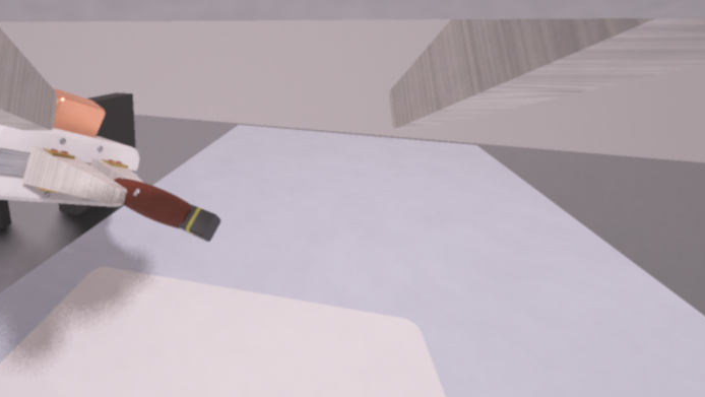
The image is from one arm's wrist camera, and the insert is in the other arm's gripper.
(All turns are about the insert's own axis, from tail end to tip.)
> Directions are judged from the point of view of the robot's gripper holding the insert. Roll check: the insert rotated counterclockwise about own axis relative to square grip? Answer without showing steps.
Yes
